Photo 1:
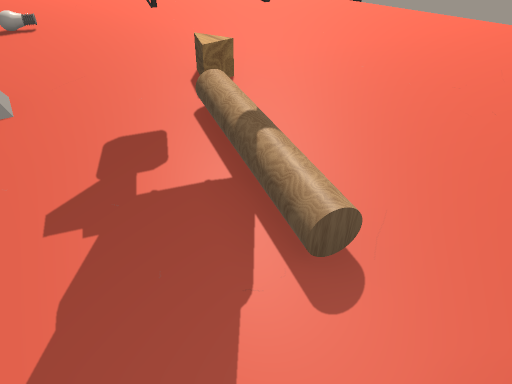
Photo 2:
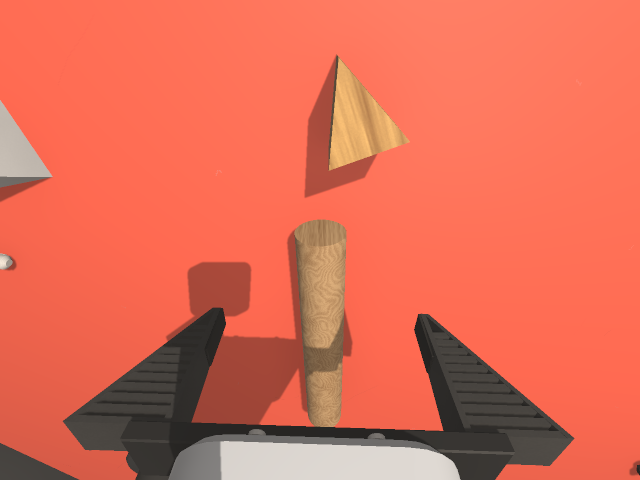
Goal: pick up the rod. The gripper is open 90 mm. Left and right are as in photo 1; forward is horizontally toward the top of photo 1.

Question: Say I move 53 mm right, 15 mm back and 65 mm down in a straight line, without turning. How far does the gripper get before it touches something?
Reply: About 75 mm
